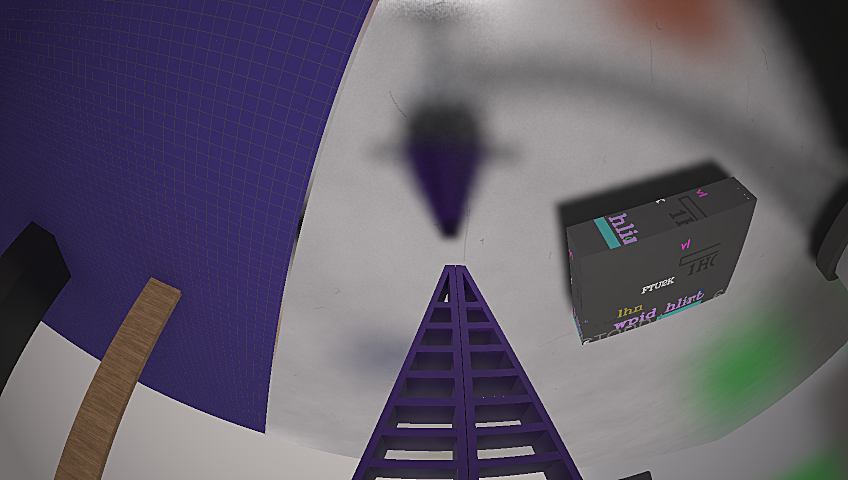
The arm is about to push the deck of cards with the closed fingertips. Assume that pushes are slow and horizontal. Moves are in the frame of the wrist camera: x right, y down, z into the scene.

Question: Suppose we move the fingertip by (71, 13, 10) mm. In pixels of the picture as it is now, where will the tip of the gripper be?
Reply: (602, 299)

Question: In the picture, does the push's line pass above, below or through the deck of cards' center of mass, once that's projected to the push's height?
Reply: Below it

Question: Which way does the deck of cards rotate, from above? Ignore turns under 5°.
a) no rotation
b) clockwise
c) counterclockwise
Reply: c

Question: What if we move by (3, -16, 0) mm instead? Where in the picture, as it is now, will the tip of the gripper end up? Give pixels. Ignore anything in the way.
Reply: (461, 233)

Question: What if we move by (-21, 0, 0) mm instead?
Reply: (399, 276)

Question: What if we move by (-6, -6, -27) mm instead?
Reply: (443, 264)

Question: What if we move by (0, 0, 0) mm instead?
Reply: (454, 276)

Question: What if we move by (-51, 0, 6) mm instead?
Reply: (327, 274)

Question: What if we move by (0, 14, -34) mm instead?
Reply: (463, 337)
